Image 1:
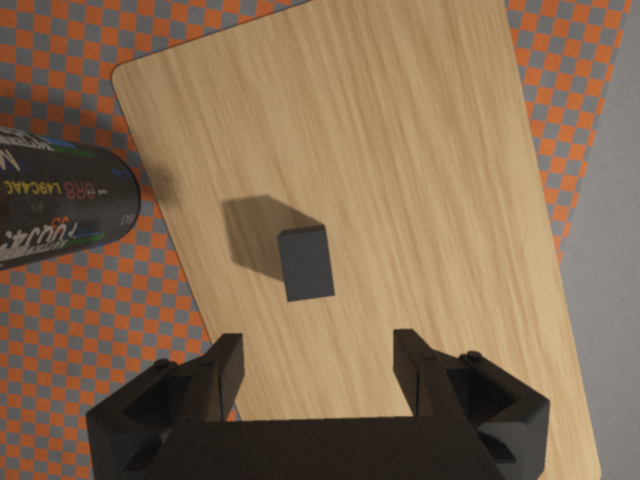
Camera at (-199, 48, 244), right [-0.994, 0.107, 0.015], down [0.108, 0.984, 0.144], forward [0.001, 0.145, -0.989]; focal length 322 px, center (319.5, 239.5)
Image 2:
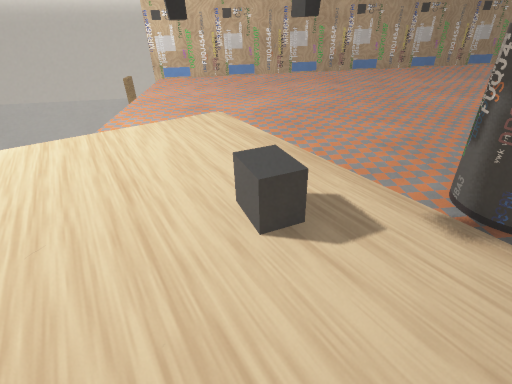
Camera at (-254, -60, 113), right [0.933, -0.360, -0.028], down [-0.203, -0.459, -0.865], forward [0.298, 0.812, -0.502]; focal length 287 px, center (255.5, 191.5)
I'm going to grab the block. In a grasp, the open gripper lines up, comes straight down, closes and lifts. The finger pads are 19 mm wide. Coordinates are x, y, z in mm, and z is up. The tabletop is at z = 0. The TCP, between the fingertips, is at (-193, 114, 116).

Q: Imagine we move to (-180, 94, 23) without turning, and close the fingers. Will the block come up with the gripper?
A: Yes.

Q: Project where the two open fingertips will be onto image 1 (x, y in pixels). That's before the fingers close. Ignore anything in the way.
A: (249, 264) and (339, 262)

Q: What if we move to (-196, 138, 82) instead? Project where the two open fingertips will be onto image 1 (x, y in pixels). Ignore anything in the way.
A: (268, 364) and (385, 361)

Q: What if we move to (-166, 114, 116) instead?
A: (180, 361) and (329, 357)

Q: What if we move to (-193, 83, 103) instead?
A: (240, 274) and (380, 271)

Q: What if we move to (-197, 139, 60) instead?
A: (276, 346) and (380, 343)

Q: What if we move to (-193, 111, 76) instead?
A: (259, 311) and (374, 309)

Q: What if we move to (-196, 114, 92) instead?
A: (259, 330) and (386, 326)

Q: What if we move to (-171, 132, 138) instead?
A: (175, 437) and (349, 432)

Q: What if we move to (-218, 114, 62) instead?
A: (306, 304) and (413, 301)
